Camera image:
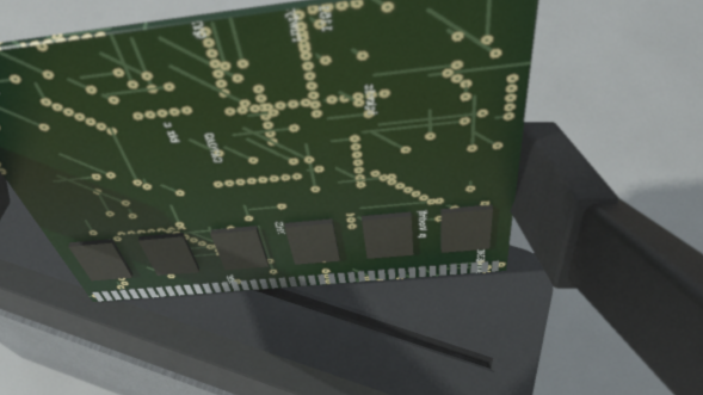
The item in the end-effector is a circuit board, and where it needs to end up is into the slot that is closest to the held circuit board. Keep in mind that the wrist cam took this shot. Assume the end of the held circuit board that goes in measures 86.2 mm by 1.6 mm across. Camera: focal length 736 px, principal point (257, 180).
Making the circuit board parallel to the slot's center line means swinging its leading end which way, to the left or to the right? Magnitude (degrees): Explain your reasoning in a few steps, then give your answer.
Leading end at (290, 284)
50 mm back along its center line: (240, 116)
If it were straight, that would be at (281, 173)
The difference has a component of 38.8 px to the left
At about 6.59 px/mm, that's 38.8 / 6.59 = 5.9 mm
Its tail end leans asin(5.9 / 50) = 7° that way, so its leading end points to the right
Final answer: left, 7 degrees
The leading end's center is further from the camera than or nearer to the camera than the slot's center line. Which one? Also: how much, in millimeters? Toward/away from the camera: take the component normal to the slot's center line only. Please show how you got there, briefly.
Leading end at (290, 284), slot at (291, 296)
Gap along the axis ≈ 7.9 mm
Pushed straight in, it lands at (290, 296)
Its miss has a component of 0.4 px further from the camera
Scale that way ≈ 4.44 px/mm
Offset = 0.4 / 4.44 = 0.1 mm
Final answer: further, 0.1 mm
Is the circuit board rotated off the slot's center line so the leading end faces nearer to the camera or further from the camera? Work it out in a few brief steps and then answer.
Leading end at (290, 284)
50 mm back along its center line: (240, 116)
If it were straight, that would be at (281, 173)
The difference has a component of 65.0 px further from the camera
At about 5.73 px/mm, that's 65.0 / 5.73 = 11.3 mm
Its tail end leans asin(11.3 / 50) = 13° that way, so its leading end points nearer to the camera
Final answer: nearer
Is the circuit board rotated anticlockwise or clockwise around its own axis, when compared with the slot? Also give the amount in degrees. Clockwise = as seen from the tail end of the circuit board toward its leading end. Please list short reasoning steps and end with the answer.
Across its leading end, its midline runs from (102, 298) to (494, 268)
Matched to the slot, that would run from (123, 244) to (494, 333)
So it's rolled about 20° anticlockwise
Final answer: anticlockwise, 20 degrees
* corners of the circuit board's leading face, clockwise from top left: (103, 295), (493, 265), (495, 272), (102, 301)
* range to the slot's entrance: 16.2 cm
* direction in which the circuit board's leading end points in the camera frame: [0.19, 0.63, 0.75]
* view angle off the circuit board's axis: 33 degrees
